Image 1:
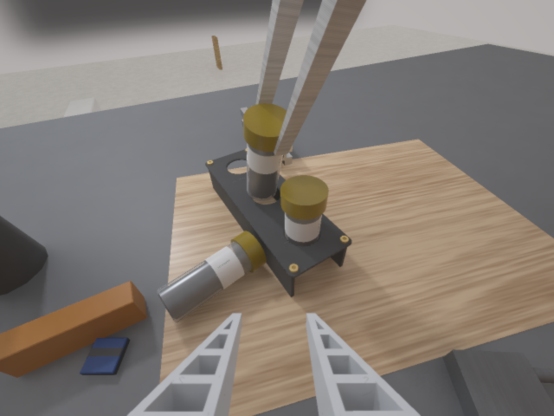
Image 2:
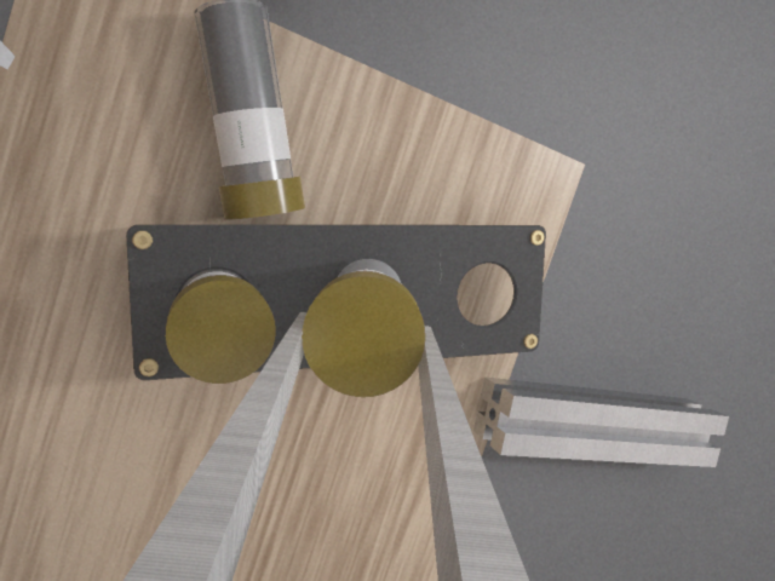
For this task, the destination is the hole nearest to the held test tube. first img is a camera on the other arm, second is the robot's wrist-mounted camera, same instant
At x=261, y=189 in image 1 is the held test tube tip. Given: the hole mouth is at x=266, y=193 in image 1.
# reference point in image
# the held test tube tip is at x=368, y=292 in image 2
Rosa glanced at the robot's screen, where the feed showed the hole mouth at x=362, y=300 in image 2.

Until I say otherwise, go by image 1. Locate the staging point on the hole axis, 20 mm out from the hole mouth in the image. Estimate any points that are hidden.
x=264, y=176
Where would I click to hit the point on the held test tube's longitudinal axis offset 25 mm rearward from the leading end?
x=263, y=172
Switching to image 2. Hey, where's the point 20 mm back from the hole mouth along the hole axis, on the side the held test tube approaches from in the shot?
x=376, y=309
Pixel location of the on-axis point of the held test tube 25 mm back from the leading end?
x=367, y=303
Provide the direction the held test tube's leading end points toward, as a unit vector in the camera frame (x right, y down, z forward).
[-0.02, -0.15, 0.99]
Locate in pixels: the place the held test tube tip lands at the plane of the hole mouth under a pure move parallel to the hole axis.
x=363, y=289
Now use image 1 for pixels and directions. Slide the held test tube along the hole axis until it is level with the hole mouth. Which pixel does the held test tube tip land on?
x=262, y=195
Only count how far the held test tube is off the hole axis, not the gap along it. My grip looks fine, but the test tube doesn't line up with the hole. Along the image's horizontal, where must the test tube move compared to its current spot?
To the right of it.
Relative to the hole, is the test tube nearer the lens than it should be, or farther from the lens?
Nearer
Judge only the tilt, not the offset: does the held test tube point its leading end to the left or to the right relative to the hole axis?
Left
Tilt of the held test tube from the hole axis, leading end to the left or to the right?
Left
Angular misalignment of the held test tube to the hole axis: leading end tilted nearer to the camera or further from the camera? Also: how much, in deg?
16° further
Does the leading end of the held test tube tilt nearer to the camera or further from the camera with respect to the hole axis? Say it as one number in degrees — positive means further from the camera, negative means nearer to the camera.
16
